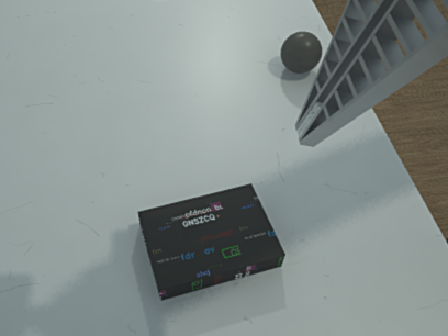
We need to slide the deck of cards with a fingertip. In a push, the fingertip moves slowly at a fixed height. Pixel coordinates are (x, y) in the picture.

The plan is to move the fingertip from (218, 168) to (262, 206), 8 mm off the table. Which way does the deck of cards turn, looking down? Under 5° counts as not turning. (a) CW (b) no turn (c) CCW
a
